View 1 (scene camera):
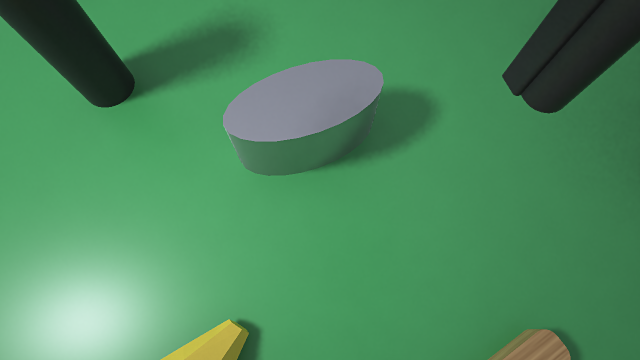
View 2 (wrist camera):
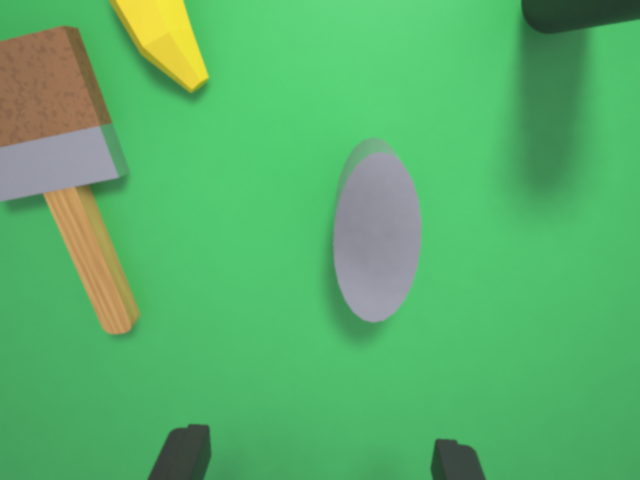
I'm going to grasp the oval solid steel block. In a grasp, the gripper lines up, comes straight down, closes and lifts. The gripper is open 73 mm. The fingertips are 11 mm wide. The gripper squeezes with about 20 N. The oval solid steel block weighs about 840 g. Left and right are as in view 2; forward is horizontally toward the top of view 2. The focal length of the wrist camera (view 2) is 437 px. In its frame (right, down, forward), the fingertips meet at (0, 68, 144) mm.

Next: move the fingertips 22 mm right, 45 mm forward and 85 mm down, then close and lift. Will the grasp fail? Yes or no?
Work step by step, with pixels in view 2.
Open fingertips: (297, 228) and (453, 235)
Their height above the table: 32 mm
Way in: clear.
The fingers overlap it by 10 mm from their tips.
Width at the pads: 39 mm
Once gripped, the pads press on it head-on.
Weight: about 840 g
Center of mass: (373, 227), 2 mm horizontally from the middle of where it's gripped
The pads can hold that.
Answer: No
